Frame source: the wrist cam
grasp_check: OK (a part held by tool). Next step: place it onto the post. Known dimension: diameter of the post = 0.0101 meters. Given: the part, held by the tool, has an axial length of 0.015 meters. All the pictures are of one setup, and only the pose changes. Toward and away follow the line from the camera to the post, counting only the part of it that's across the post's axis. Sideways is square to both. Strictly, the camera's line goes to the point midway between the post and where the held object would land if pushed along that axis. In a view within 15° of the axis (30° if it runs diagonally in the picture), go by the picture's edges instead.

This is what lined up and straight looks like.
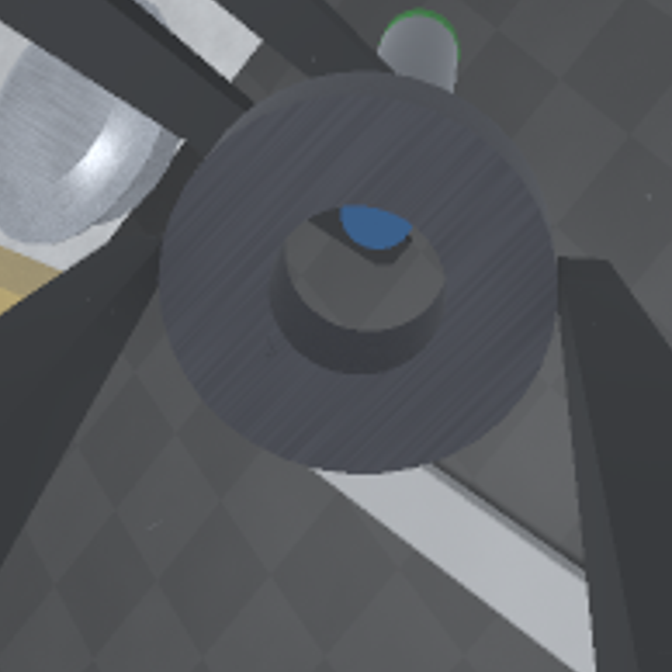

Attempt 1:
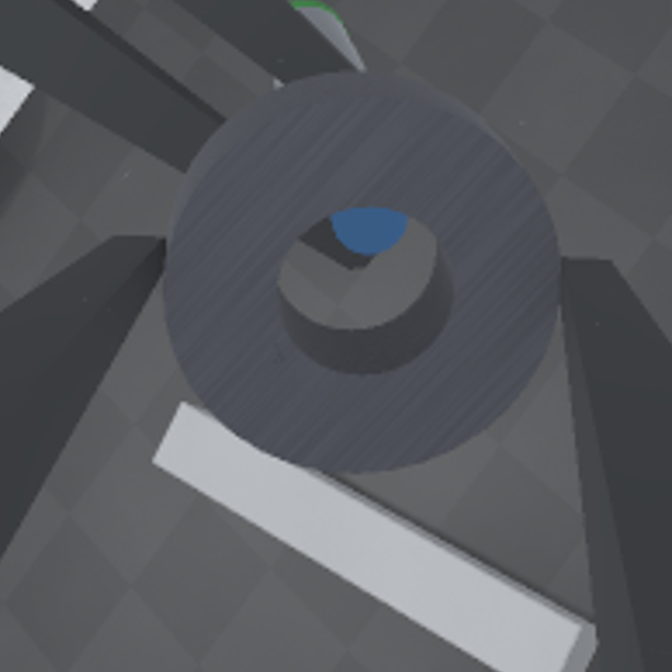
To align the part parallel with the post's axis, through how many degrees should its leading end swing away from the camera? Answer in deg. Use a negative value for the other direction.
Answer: 0

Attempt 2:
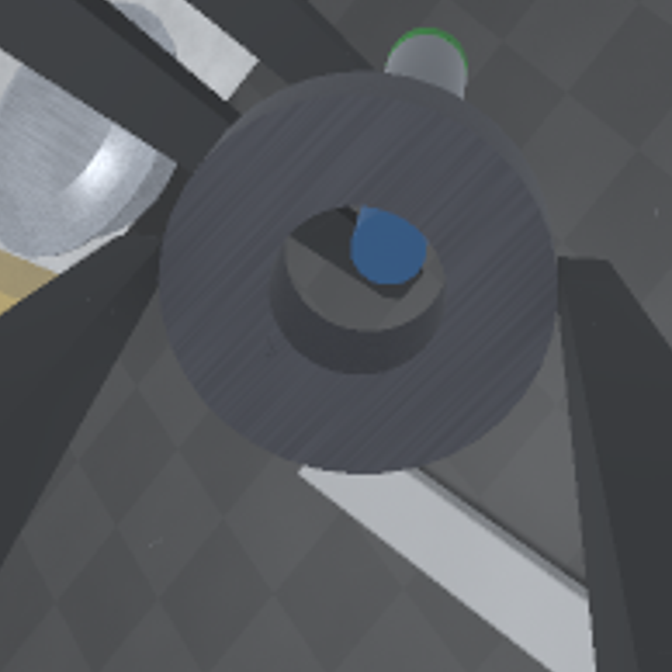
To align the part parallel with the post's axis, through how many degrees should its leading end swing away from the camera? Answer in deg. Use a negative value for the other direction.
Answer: 0
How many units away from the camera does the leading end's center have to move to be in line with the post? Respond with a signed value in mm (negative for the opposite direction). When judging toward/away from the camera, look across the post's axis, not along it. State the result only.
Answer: 2.5

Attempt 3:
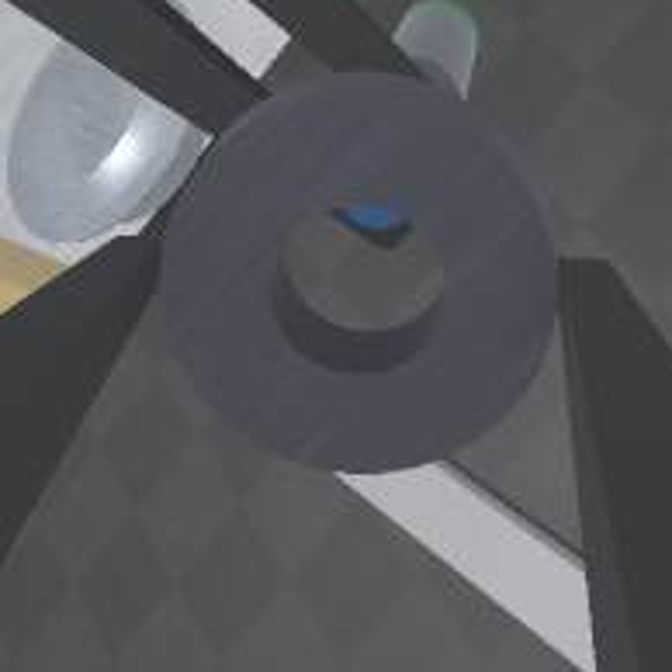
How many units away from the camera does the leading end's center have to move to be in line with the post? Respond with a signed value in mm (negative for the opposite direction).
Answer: -5.0

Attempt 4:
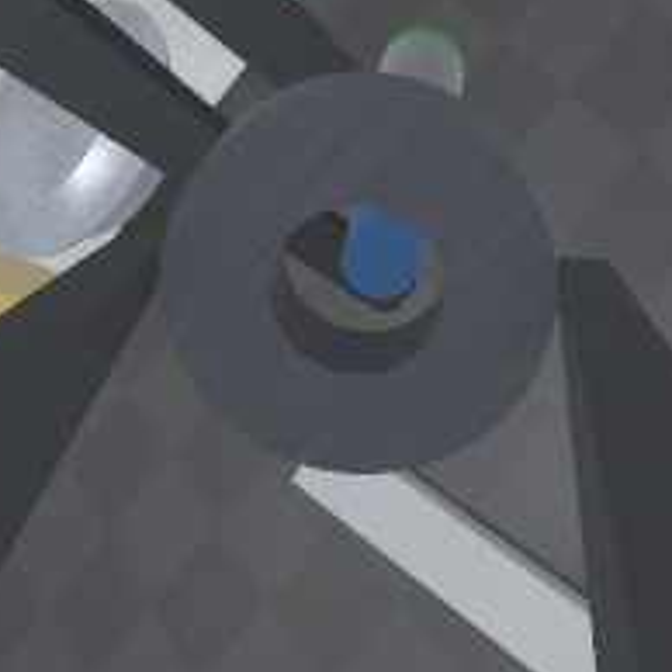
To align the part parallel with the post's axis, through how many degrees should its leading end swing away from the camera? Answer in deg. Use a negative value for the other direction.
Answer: 0
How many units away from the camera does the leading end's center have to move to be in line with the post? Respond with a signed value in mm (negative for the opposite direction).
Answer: 1.3

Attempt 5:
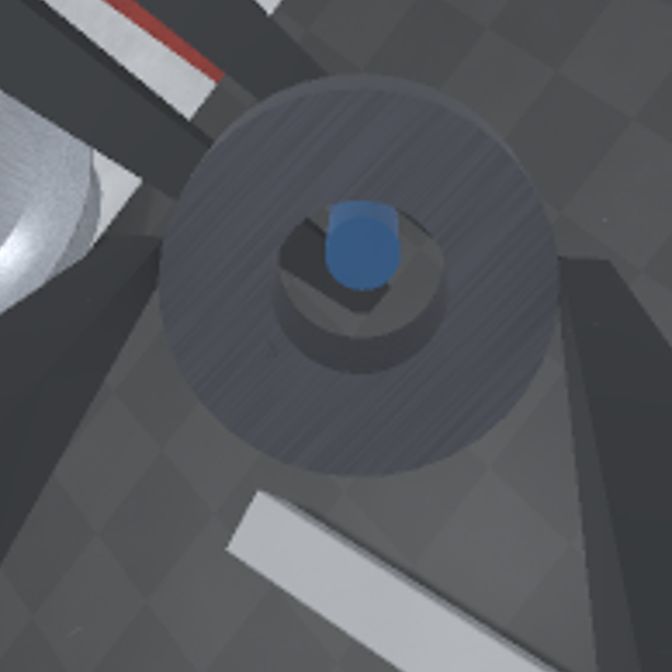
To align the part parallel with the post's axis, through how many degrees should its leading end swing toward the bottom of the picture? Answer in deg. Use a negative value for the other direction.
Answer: 0
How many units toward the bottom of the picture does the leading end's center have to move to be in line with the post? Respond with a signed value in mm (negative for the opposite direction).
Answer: 2.2

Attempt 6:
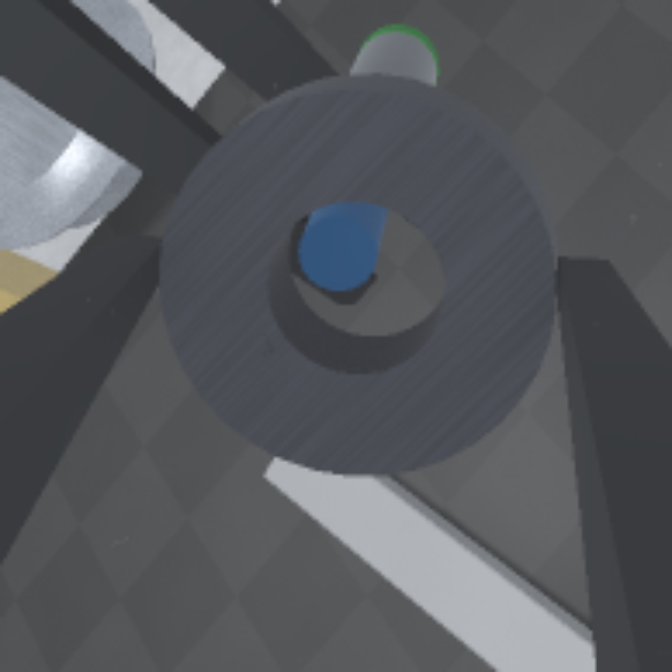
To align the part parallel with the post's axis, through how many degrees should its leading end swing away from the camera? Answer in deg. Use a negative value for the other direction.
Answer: -2
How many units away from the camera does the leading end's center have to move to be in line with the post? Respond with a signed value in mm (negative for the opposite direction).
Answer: 2.0

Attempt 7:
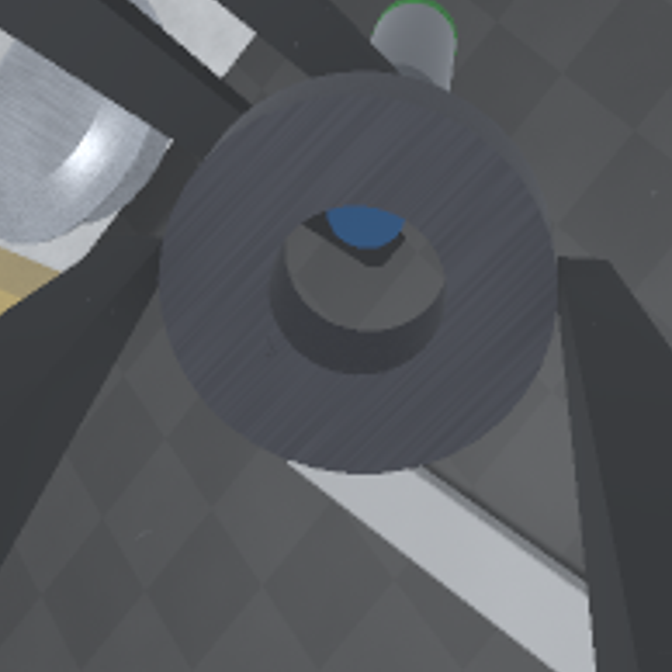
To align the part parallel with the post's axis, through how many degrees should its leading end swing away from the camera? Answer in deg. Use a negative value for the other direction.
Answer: 0
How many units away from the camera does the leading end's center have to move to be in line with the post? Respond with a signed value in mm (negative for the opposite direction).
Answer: -4.7
